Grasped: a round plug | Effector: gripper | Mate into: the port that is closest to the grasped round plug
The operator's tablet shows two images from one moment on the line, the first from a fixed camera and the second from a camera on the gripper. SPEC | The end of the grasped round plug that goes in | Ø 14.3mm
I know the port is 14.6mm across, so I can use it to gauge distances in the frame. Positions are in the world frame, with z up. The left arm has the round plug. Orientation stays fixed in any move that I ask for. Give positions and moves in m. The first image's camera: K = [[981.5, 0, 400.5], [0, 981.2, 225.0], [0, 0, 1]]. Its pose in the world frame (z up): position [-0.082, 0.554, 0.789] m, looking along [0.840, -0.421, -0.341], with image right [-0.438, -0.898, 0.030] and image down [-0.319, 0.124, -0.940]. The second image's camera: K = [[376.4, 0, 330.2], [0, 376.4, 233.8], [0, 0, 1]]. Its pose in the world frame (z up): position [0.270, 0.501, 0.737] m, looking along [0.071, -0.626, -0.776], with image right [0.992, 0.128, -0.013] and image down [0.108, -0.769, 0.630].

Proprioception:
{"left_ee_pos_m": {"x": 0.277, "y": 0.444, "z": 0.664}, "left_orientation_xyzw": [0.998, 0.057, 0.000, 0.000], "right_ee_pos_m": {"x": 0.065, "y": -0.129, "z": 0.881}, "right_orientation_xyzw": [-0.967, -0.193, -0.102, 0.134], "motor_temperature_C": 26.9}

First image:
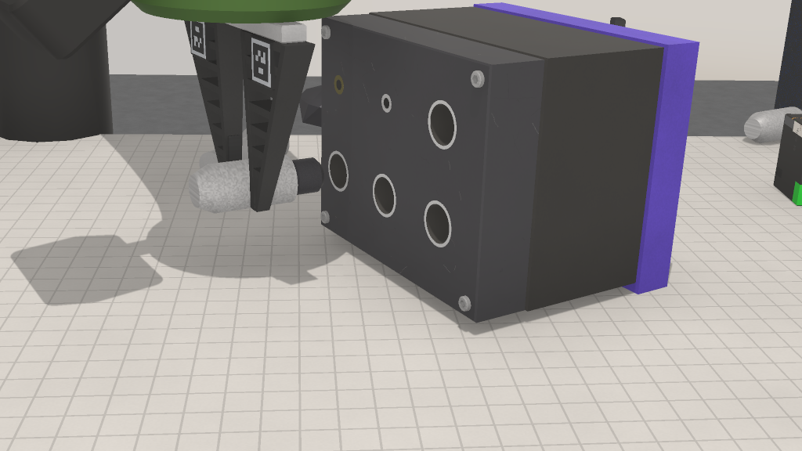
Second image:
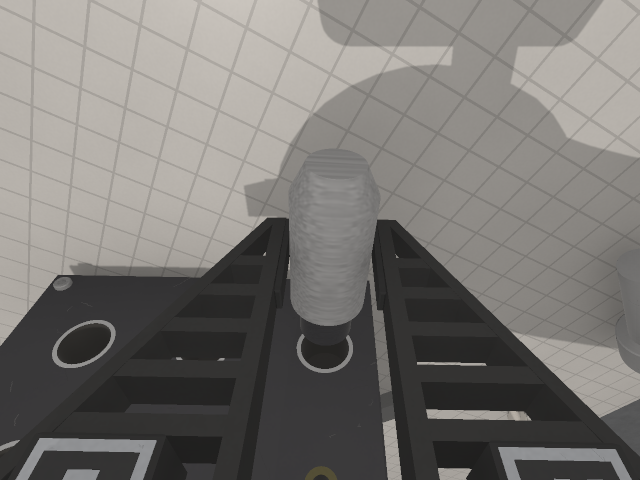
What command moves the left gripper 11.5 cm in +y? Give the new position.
{"x": 0.277, "y": 0.559, "z": 0.664}
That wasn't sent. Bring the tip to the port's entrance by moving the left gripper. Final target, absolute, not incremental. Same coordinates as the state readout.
{"x": 0.278, "y": 0.435, "z": 0.664}
